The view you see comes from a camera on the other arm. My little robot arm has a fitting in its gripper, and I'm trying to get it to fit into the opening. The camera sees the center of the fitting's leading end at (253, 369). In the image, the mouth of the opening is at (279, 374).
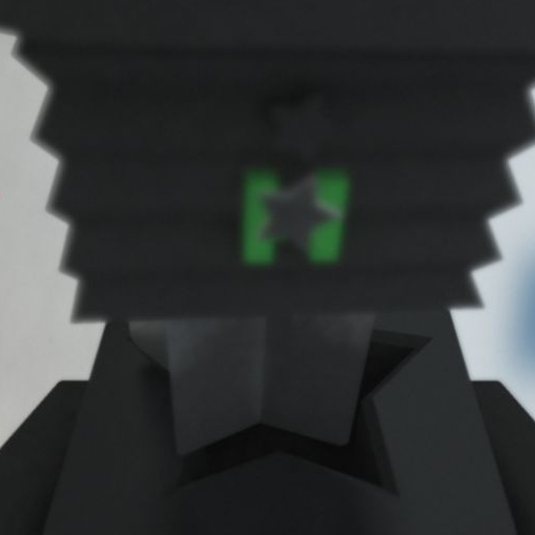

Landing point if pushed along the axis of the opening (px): (253, 374)

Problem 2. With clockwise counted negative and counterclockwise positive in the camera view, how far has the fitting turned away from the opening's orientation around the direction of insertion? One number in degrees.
+7°
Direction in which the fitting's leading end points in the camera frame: [-0.06, 0.75, 0.66]
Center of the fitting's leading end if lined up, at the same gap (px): (279, 369)
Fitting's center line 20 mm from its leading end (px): (261, 197)

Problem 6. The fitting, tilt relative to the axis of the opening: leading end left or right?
Left

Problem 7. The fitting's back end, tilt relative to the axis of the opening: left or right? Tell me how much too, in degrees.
3° right

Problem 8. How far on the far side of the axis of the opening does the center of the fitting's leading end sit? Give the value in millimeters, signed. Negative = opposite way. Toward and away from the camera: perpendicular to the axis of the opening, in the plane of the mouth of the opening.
0

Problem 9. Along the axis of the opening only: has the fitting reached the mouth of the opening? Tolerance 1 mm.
Yes
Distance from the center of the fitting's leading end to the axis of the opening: 3 mm
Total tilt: 3°
